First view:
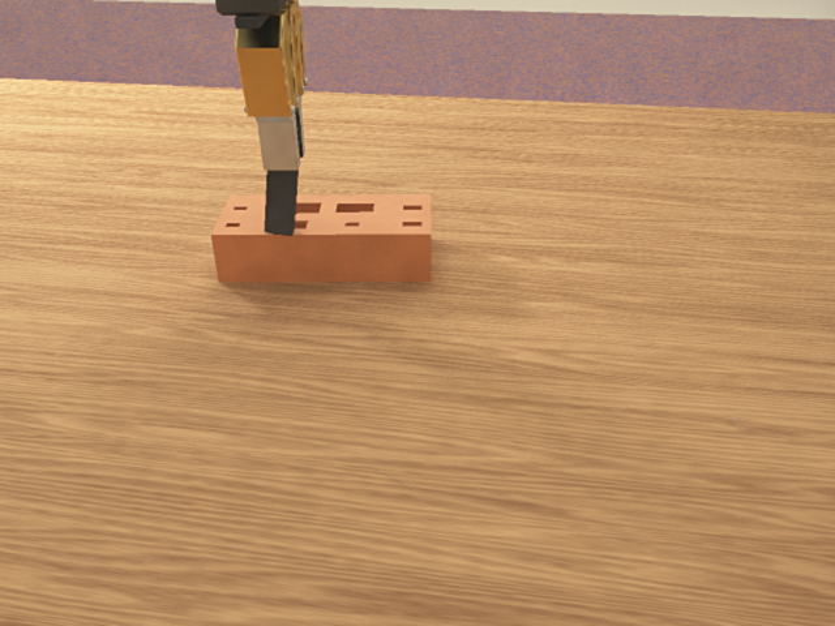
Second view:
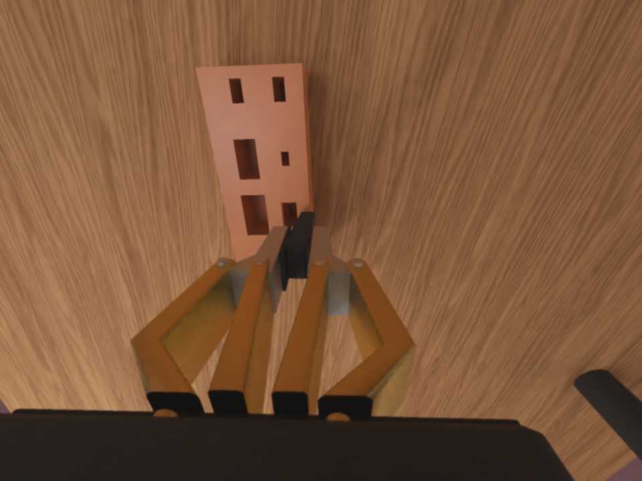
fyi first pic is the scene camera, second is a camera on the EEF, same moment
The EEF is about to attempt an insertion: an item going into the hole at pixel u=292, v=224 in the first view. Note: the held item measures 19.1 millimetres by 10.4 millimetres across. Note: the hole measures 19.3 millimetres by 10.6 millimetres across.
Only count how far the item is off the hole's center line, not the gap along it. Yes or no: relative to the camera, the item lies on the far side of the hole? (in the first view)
No

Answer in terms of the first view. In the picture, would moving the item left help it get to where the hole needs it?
No

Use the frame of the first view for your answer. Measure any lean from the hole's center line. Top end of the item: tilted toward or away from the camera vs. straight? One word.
toward

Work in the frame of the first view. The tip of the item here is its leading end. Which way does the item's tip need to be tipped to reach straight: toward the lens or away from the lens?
Toward the lens, by 2°.

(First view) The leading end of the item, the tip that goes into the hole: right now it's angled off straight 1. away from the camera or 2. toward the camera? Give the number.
1

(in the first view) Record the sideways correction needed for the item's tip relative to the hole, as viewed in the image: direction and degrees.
Right, 9°
